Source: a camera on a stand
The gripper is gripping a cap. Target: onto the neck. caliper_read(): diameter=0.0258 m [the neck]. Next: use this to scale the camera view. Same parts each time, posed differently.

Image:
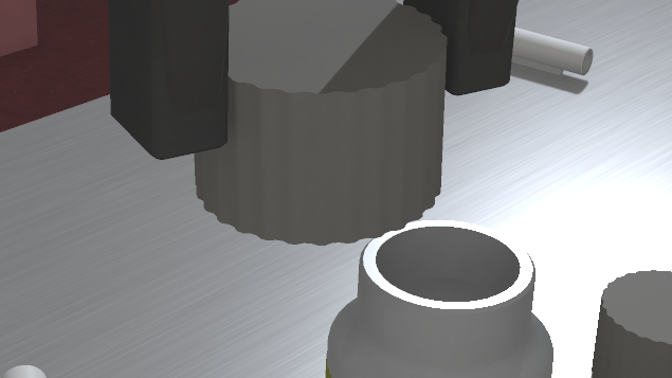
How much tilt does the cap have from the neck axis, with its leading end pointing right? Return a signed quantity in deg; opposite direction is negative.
2

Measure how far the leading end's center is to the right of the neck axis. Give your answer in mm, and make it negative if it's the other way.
-19

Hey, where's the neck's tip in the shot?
(448, 262)

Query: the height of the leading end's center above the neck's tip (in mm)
18 mm

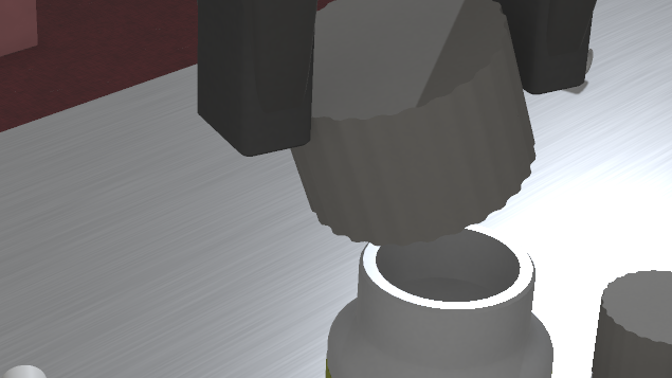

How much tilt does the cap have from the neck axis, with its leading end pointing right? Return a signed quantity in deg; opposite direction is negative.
16

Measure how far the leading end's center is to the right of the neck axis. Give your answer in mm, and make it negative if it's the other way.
-5

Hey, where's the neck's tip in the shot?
(448, 262)

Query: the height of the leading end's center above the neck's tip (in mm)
16 mm

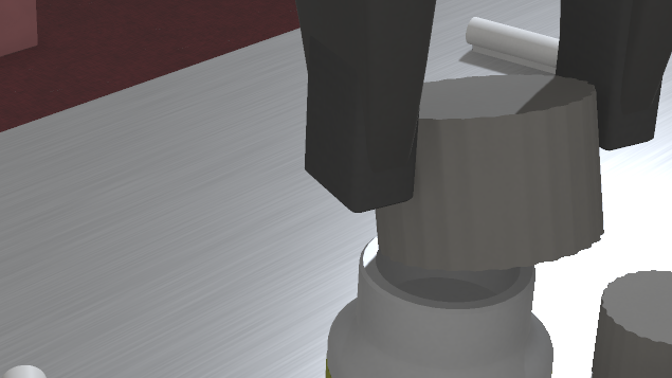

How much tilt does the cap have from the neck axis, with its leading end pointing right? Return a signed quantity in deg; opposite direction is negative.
9

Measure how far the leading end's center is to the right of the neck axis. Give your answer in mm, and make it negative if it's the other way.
6

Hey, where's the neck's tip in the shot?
(448, 262)

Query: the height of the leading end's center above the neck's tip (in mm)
5 mm
